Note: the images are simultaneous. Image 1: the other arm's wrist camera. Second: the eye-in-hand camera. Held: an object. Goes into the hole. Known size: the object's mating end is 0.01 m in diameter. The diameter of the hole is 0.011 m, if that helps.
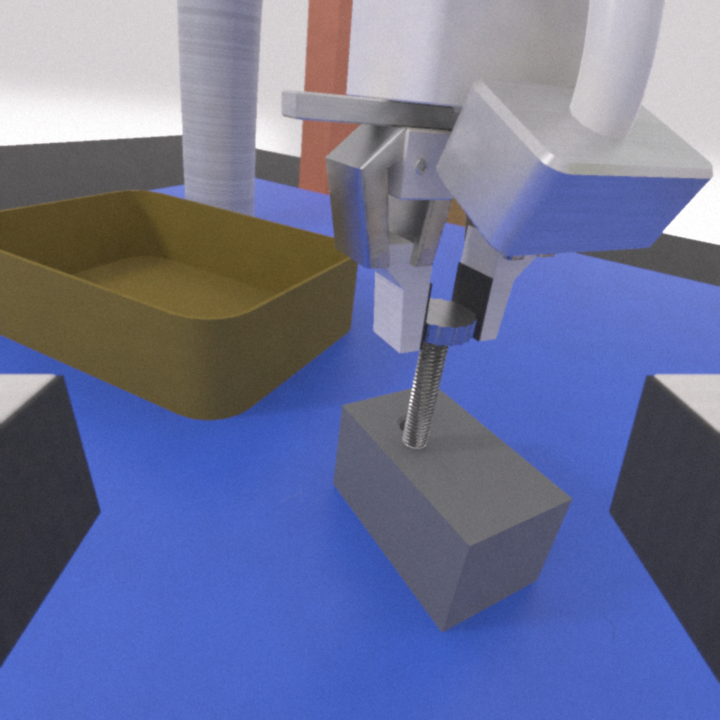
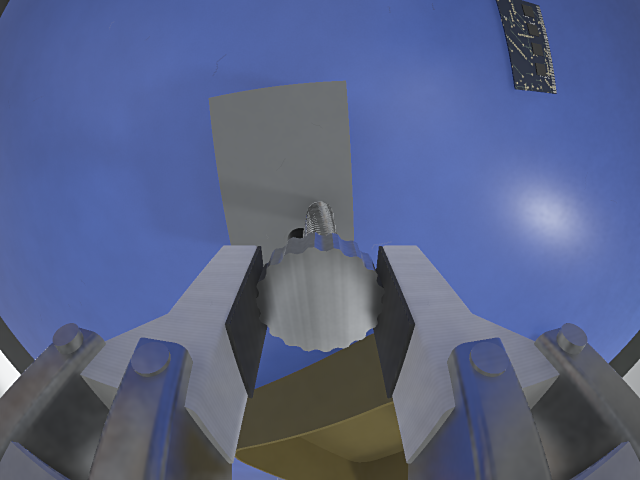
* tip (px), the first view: (414,441)
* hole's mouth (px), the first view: (412,424)
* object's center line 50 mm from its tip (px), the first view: (438,328)
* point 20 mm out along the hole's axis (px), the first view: (421,384)
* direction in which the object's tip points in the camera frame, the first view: [-0.11, 0.86, 0.50]
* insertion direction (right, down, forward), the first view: [-0.11, 0.86, 0.50]
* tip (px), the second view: (319,213)
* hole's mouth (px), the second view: (300,242)
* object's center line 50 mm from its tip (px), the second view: (319,288)
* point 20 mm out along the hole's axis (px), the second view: (296,266)
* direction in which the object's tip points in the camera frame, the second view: [0.00, -0.39, 0.92]
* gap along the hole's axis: 0.0023 m
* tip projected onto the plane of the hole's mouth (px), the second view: (319,211)
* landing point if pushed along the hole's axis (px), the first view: (413,446)
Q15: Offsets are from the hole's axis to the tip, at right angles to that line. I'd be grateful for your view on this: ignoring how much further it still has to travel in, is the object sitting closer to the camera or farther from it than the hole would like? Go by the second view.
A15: closer
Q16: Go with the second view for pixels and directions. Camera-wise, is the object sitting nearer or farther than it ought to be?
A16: nearer
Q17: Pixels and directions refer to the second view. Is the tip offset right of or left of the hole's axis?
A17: right
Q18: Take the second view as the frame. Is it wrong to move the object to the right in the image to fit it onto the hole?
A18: Yes
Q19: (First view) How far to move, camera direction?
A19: 14.5 mm away from the camera.
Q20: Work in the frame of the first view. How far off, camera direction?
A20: 14.5 mm too close to the camera.
